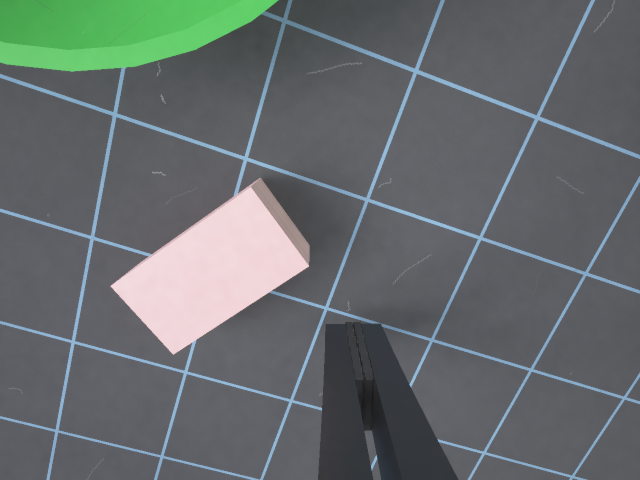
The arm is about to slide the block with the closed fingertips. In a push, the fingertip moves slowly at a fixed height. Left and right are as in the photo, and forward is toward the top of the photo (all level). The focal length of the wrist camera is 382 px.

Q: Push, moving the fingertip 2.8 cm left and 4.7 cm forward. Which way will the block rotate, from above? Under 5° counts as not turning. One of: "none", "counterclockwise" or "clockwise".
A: counterclockwise

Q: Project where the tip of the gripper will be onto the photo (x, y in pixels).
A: (252, 193)

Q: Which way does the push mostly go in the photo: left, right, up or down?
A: up
